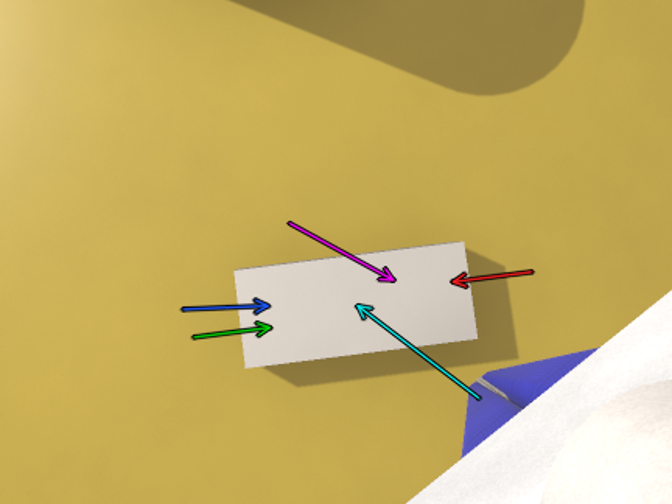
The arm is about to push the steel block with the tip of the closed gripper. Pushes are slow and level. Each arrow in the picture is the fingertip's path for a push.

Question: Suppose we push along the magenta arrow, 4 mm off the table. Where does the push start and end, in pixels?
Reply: From [289, 223] to [393, 279]

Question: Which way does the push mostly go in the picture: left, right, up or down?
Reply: right

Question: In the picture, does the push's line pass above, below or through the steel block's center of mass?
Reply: Above it

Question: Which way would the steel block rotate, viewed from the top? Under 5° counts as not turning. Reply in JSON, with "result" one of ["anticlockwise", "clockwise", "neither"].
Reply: {"result": "clockwise"}
